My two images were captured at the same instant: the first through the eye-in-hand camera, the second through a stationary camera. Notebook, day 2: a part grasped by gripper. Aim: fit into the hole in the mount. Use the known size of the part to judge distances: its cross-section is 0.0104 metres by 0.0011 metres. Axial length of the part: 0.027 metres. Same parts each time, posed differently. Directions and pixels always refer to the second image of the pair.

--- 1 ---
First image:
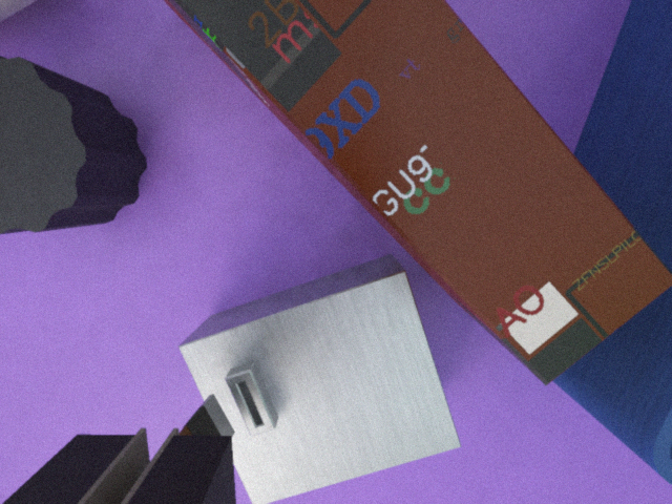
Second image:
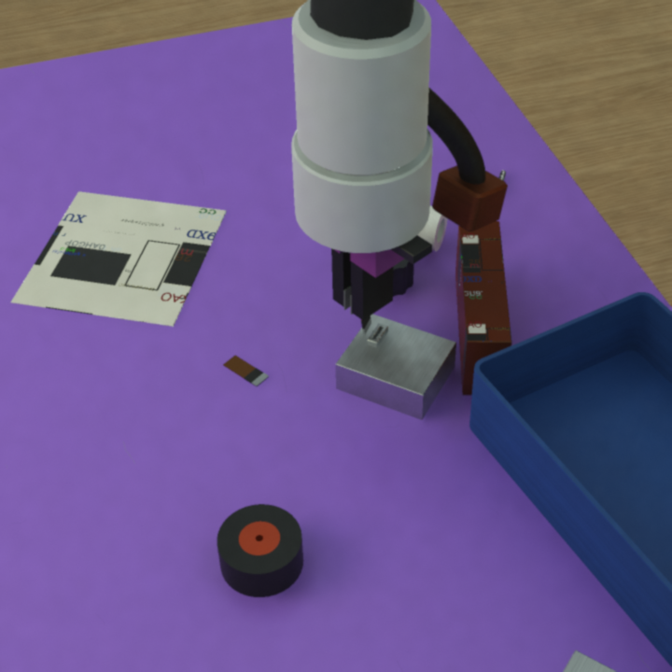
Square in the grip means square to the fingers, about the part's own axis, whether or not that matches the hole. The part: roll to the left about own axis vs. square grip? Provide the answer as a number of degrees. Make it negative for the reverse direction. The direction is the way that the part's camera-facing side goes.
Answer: -25

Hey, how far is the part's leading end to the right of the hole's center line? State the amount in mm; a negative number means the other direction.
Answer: -5.8

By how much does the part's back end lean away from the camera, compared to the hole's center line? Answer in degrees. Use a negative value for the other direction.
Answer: 4

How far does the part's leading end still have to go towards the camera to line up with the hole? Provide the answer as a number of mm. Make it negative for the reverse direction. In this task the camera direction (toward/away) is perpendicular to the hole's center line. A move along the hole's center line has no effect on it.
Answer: 3.0

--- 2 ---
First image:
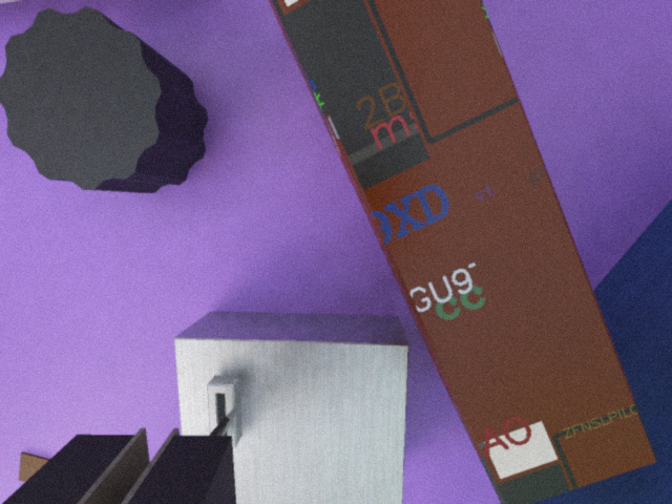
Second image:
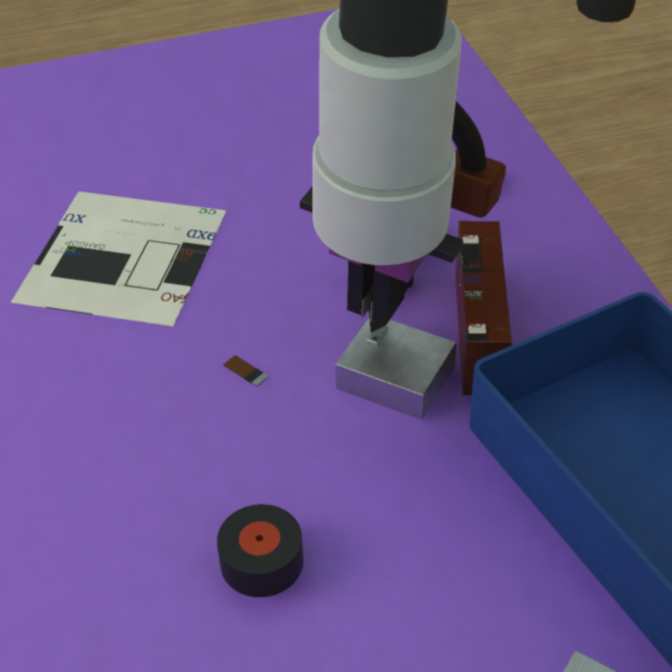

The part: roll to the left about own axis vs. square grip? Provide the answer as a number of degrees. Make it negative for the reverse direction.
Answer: 29

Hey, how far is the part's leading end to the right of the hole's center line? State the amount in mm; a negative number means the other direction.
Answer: 0.6

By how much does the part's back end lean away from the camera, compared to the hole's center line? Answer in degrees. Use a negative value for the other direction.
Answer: 7

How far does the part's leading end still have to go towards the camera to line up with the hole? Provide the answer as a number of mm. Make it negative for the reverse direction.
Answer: -2.1

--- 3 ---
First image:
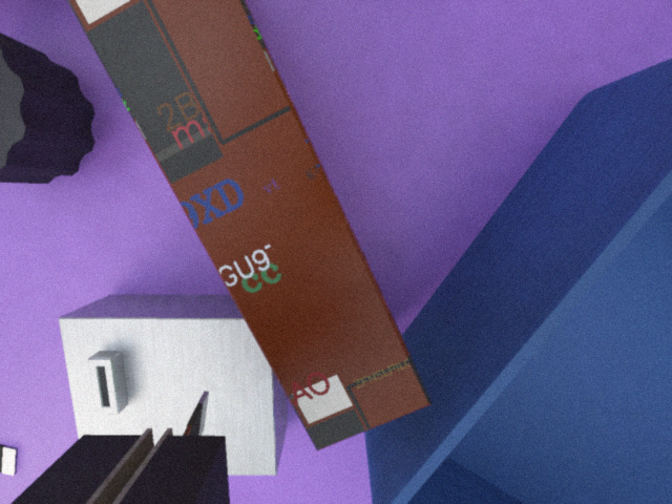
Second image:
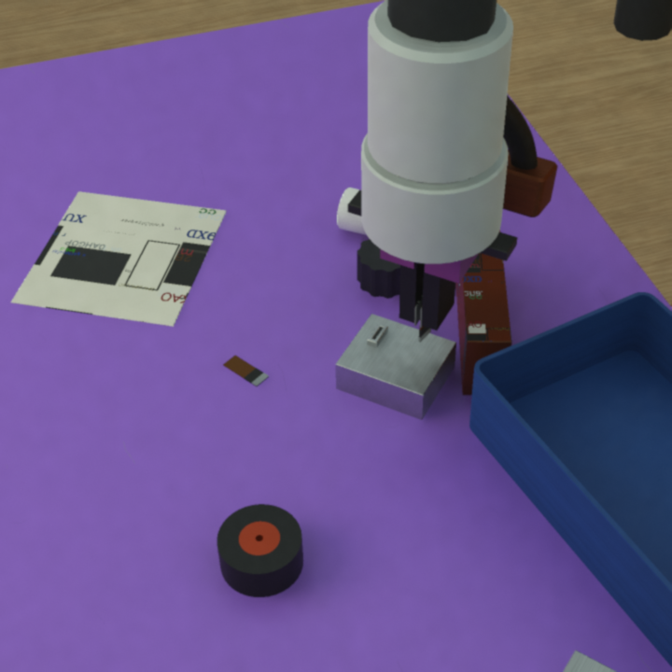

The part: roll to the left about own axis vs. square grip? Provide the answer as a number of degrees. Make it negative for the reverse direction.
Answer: 12

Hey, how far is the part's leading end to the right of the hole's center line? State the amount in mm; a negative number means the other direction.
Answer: 26.5

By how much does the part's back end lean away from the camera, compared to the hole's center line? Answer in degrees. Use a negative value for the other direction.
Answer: -5

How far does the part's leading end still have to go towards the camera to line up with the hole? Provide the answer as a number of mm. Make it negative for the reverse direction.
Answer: -11.6
